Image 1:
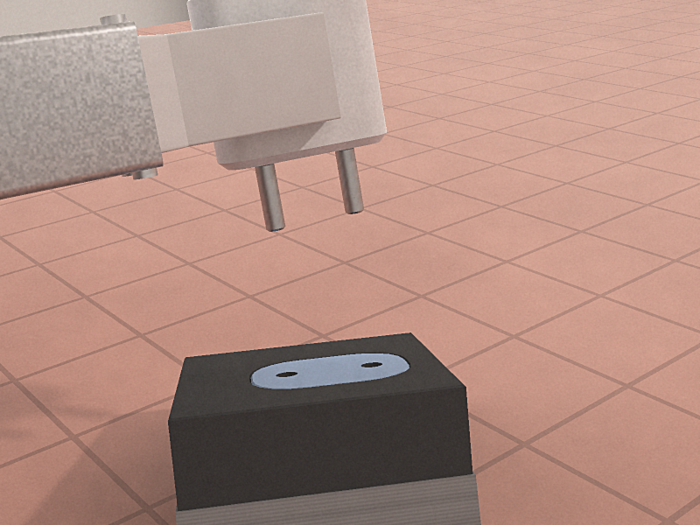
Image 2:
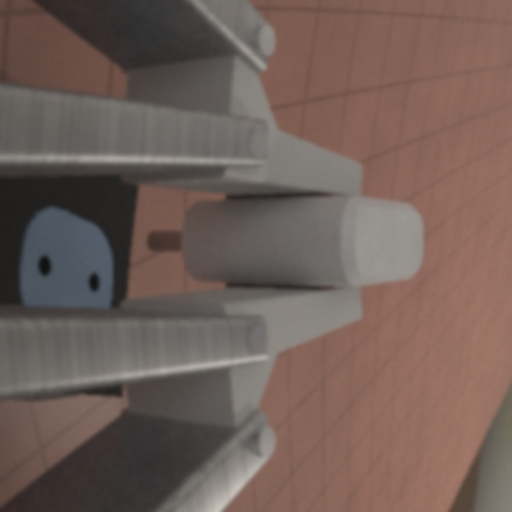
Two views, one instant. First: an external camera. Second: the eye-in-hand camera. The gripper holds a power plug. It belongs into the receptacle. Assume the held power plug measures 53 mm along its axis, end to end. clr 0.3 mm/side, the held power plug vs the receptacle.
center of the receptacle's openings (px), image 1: (329, 369)
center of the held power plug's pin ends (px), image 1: (316, 221)
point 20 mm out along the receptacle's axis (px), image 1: (321, 280)
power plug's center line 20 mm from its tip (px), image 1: (300, 133)
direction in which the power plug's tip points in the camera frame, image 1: [0.16, 0.97, 0.18]
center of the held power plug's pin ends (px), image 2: (178, 241)
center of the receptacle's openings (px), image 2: (70, 274)
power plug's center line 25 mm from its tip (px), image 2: (270, 241)
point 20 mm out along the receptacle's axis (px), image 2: (131, 272)
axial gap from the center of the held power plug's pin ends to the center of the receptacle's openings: 32.7 mm
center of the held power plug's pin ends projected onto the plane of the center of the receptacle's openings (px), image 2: (75, 247)
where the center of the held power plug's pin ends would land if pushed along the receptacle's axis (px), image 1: (329, 363)
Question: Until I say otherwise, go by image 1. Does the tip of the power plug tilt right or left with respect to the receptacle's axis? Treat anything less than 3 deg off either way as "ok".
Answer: right
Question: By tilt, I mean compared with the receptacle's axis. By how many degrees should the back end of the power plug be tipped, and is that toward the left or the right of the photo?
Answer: 5°, toward the right.
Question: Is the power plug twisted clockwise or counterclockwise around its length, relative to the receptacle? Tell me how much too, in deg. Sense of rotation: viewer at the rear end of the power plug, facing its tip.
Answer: 14 deg counterclockwise
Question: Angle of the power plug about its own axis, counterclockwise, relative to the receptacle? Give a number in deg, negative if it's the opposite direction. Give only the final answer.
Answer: +14
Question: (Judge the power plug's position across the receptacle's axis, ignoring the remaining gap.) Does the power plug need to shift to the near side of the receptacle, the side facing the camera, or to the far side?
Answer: near
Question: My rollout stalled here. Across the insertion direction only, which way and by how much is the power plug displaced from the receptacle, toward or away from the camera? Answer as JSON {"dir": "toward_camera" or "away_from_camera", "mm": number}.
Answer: {"dir": "away_from_camera", "mm": 6.7}
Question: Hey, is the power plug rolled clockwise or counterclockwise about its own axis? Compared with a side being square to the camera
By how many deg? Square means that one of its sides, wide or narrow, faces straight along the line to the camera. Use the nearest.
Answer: 17 deg counterclockwise
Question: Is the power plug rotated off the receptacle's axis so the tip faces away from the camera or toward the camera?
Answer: away
